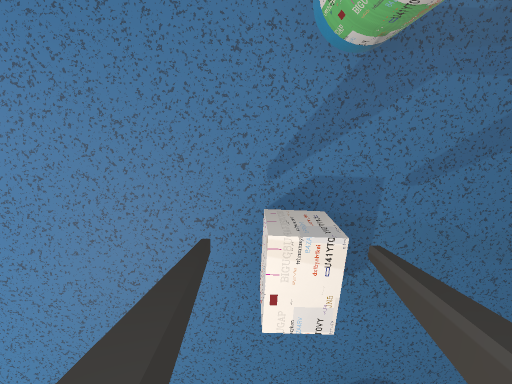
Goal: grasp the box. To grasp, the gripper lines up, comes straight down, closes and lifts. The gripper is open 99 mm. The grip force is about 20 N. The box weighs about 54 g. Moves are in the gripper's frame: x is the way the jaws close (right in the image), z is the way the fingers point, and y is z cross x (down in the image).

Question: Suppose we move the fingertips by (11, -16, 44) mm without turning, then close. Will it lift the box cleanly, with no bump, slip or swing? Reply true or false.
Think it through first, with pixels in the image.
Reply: Open fingertips: (235, 200) and (359, 205)
Their height above the table: 16 mm
Way in: clear.
Between the pads: nothing. They close 7 mm to the side of it.
Answer: false

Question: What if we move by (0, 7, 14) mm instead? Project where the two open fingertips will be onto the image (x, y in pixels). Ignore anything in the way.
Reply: (214, 245) and (357, 250)

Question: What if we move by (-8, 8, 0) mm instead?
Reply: (198, 255) and (354, 261)

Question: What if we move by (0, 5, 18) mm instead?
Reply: (215, 238) and (354, 244)

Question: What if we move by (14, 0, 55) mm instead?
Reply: (238, 214) and (352, 219)

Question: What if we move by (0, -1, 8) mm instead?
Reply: (212, 237) and (363, 243)

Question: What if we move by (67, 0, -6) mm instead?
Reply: (320, 254) and (481, 260)

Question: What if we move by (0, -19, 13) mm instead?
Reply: (214, 208) and (363, 215)
